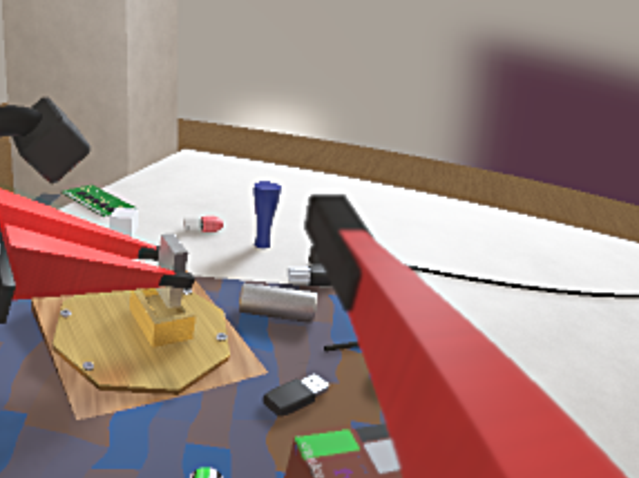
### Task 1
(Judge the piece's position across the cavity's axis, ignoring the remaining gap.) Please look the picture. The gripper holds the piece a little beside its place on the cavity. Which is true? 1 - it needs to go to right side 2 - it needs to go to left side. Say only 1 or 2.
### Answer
2
